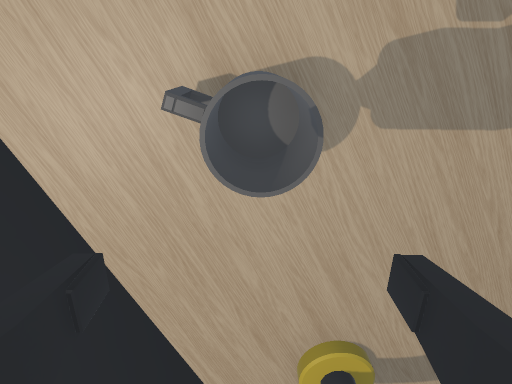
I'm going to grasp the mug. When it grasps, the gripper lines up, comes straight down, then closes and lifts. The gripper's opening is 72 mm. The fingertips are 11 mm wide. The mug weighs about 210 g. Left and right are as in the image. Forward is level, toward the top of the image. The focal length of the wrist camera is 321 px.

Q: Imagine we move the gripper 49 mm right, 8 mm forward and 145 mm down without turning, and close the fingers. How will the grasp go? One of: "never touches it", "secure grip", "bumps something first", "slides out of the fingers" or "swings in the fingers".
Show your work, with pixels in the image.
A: Open fingertips: [269, 129] and [377, 130]
Their height above the table: 71 mm
Way in: clear.
The fingers overlap it by 17 mm from their tips.
Width at the pads: 4 mm
Once gripped, the pads press on it head-on.
Weight: about 210 g
Center of mass: [252, 123], 42 mm horizontally from the middle of where it's gripped
The pads can hold that.
Answer: secure grip
